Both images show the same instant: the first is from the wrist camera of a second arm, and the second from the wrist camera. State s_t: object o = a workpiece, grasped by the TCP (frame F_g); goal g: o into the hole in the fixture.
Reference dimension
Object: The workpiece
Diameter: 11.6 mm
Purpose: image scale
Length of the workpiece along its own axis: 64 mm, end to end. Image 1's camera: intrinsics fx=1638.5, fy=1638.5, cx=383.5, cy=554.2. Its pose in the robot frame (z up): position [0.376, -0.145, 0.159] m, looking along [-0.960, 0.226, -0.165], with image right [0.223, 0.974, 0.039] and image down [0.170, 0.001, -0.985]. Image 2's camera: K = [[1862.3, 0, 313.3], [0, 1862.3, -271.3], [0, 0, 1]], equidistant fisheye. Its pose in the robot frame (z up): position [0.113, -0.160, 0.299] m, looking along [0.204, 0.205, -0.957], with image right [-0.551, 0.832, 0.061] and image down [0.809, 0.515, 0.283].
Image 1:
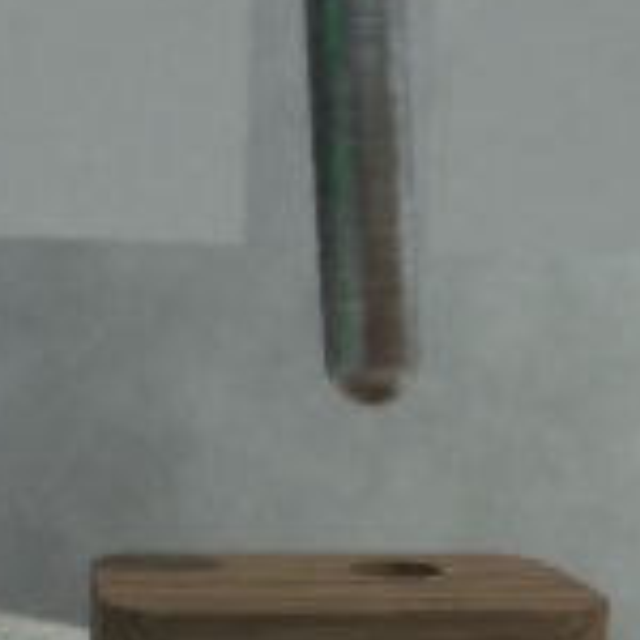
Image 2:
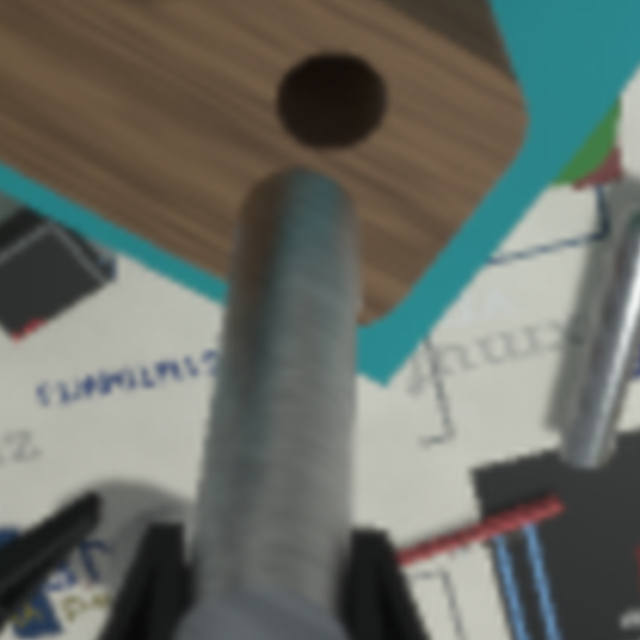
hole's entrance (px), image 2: [332, 101]
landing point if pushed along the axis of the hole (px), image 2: [290, 102]

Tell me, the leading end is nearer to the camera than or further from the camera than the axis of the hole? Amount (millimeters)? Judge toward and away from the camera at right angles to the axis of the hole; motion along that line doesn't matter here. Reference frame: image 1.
nearer, 3 mm
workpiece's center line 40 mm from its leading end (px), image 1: [357, 56]

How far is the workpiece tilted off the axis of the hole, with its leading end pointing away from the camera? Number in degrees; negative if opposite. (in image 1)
2.7

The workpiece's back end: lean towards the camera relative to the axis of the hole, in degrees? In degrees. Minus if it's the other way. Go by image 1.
2.7
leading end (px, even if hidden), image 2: [300, 199]
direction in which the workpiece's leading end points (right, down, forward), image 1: [0.05, 0.98, 0.21]

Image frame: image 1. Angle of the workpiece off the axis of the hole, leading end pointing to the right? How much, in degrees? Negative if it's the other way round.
5.1

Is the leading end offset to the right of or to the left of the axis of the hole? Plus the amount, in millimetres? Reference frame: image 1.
left, 3 mm

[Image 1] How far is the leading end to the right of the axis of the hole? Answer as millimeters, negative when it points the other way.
-3
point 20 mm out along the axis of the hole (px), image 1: [401, 406]
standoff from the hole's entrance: 20 mm
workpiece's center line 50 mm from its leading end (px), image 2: [272, 525]
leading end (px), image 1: [375, 405]
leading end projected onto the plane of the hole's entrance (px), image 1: [369, 572]
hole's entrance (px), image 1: [394, 569]

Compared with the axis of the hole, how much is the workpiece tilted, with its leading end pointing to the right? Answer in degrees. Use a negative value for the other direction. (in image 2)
5.2
